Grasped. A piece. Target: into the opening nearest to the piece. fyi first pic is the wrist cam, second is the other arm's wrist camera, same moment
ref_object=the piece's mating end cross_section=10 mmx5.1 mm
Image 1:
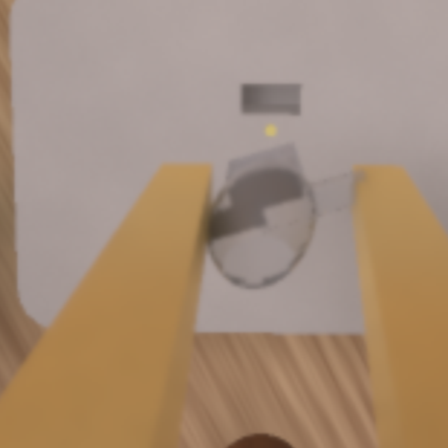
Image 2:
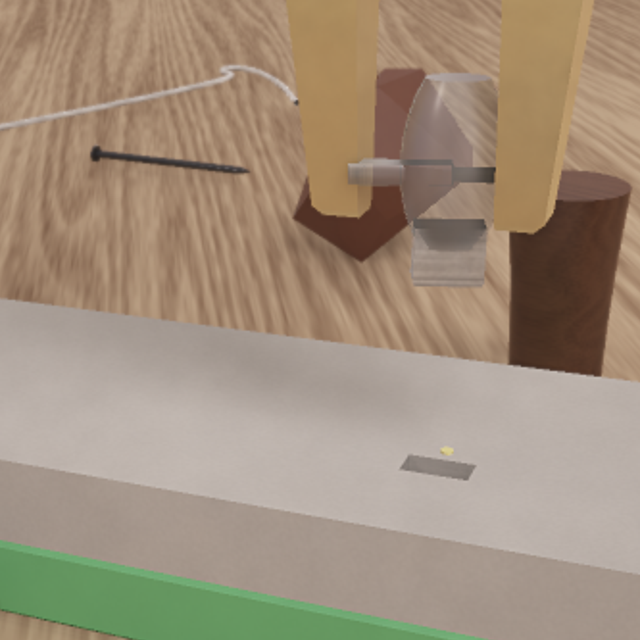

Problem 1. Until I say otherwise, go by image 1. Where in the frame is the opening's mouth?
(271, 99)
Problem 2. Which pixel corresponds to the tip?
(266, 166)
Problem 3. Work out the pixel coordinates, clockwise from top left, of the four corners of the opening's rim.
(241, 83), (301, 84), (300, 115), (241, 114)
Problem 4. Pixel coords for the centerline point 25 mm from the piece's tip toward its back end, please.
(259, 246)
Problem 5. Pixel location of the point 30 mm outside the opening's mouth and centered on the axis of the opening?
(266, 167)
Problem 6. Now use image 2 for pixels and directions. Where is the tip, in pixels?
(446, 281)
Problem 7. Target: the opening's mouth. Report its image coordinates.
(437, 467)
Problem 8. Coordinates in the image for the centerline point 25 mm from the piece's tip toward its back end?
(456, 107)
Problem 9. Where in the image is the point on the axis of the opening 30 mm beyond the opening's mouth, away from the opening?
(446, 277)
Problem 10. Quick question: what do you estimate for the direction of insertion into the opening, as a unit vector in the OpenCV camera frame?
[0.02, 0.93, 0.37]
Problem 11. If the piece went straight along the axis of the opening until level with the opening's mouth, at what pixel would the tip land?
(437, 467)
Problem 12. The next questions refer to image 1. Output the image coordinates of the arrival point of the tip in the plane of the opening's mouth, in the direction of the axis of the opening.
(271, 99)
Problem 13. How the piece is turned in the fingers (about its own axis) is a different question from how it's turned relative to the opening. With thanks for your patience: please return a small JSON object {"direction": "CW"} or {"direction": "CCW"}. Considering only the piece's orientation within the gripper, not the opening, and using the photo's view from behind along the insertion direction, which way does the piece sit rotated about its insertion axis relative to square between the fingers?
{"direction": "CCW"}
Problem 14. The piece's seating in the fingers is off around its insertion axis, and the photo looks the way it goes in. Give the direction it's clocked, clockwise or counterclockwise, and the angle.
counterclockwise, 18°
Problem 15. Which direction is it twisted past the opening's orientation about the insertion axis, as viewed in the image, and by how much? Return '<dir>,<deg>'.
counterclockwise,18
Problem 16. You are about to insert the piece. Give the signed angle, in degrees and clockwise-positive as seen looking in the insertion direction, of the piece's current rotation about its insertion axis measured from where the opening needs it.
-18°
